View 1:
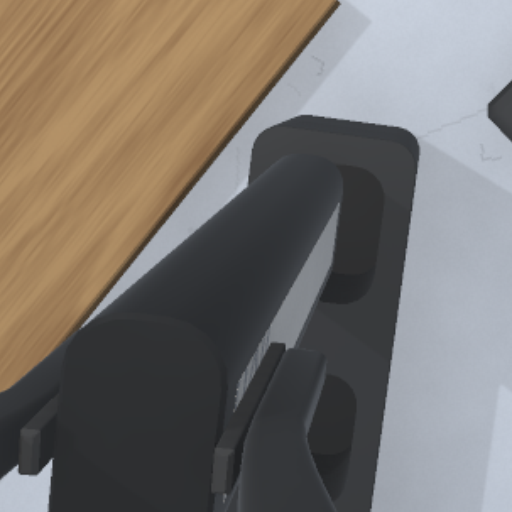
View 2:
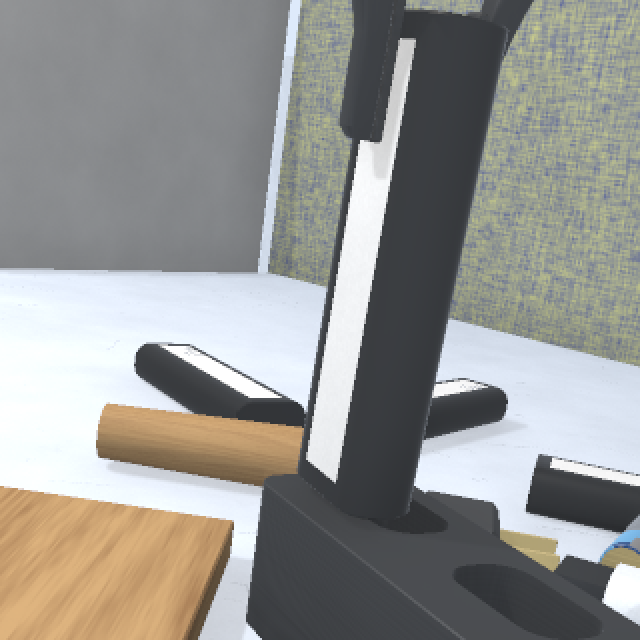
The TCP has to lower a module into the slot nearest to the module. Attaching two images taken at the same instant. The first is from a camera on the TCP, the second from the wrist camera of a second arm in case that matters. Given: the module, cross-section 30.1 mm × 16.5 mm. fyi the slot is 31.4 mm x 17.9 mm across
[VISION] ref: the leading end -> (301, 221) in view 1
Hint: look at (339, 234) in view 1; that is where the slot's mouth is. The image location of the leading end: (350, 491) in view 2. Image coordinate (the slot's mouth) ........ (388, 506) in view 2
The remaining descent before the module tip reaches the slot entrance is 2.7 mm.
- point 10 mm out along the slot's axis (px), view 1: (333, 245)
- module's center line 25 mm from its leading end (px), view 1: (277, 254)
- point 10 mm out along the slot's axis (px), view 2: (395, 462)
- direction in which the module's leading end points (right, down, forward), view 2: [-0.18, 0.93, 0.33]
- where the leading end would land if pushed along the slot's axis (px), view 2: (348, 503)
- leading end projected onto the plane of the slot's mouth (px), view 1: (303, 218)

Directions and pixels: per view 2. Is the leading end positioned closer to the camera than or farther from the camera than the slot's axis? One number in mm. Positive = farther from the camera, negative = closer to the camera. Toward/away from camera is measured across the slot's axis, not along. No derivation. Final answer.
-3

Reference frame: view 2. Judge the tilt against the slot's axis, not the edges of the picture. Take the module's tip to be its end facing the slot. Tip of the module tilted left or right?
Left

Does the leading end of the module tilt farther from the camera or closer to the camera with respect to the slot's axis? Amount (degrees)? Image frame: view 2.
2 deg farther

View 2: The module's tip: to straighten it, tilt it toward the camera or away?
Toward, by 2°.

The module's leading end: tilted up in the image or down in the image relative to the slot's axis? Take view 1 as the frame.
up
